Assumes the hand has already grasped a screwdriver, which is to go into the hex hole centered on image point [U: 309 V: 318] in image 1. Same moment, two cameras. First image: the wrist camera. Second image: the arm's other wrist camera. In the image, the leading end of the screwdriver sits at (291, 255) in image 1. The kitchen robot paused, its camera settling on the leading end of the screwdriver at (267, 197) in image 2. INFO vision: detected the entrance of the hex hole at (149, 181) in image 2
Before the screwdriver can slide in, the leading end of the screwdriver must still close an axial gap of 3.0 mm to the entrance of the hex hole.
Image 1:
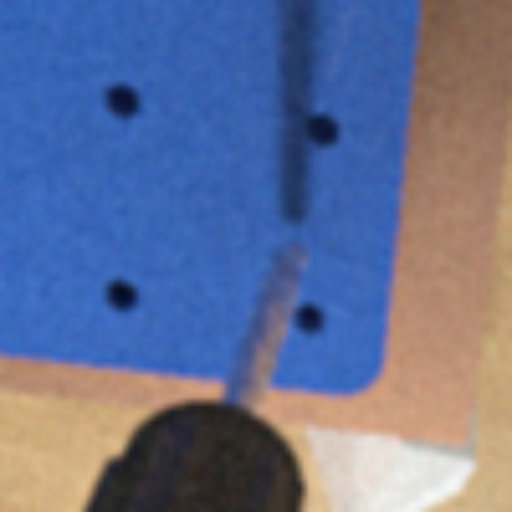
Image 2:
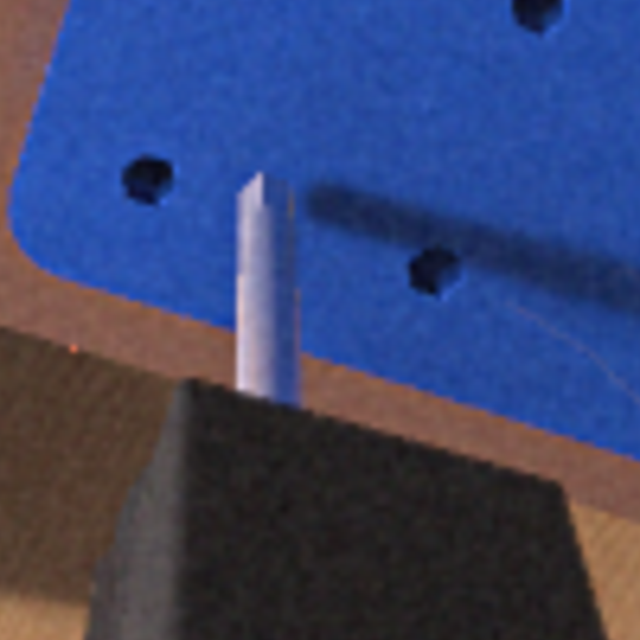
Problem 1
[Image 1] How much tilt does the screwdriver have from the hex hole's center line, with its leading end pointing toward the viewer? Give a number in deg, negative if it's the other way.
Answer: +1
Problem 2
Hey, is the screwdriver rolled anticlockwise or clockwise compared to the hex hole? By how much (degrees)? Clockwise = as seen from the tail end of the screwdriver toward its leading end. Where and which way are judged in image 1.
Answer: Hard to tell from this view: somewhere between 2° clockwise and 28° anticlockwise. A closer look or another angle would help.
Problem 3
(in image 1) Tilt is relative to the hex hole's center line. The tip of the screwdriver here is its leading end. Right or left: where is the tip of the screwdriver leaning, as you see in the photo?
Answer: right
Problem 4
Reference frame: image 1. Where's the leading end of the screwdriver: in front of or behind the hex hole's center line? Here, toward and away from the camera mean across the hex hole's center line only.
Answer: In front
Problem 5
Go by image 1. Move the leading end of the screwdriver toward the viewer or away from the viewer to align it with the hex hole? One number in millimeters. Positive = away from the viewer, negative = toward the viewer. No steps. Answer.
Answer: +9.8
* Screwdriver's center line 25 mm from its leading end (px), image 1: (269, 319)
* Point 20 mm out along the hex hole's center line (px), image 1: (298, 371)
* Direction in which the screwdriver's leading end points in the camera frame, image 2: [0.00, -0.46, 0.89]
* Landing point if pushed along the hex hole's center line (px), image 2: (267, 186)
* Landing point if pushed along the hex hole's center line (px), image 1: (293, 248)
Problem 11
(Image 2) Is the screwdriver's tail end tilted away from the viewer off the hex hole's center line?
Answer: No
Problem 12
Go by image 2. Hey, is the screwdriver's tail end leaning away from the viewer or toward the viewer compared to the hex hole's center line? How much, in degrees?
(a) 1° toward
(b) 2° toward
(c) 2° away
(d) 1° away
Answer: b
